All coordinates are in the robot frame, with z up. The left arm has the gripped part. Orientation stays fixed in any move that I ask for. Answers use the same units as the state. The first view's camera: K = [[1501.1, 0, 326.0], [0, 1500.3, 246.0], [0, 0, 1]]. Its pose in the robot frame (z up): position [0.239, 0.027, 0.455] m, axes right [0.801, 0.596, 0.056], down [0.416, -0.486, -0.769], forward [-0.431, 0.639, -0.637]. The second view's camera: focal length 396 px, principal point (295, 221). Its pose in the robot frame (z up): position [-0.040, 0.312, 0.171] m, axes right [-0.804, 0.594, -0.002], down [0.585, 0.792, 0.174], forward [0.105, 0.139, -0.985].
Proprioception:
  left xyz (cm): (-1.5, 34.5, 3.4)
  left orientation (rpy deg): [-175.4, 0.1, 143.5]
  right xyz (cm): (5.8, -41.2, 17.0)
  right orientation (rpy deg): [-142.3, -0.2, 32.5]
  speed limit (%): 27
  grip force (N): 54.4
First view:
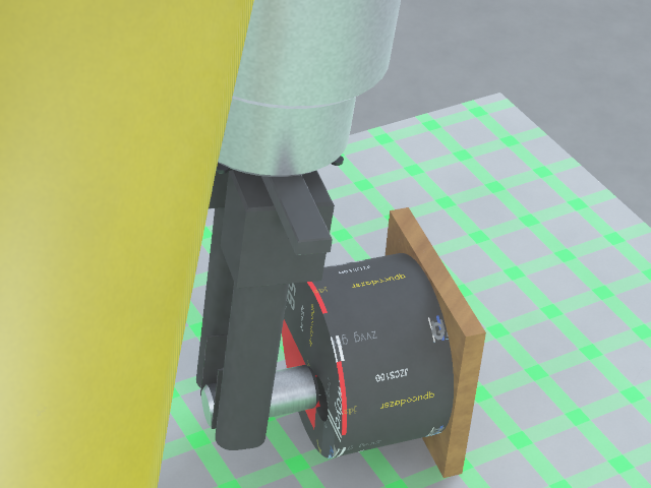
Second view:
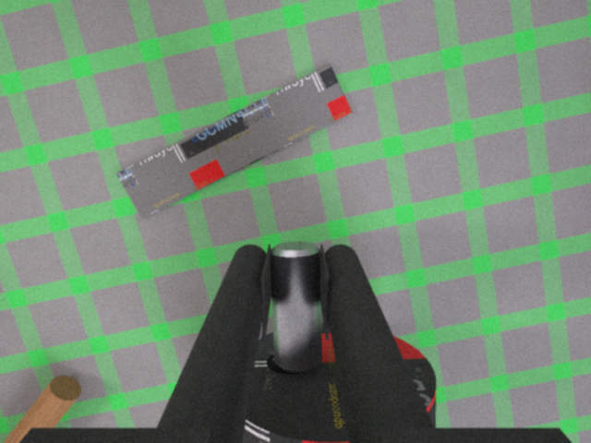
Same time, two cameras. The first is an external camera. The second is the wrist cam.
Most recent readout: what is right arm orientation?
[-142.3, -0.2, 32.5]
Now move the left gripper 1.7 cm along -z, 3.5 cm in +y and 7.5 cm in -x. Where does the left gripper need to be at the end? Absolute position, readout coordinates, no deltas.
(-9.0, 38.0, 1.7)
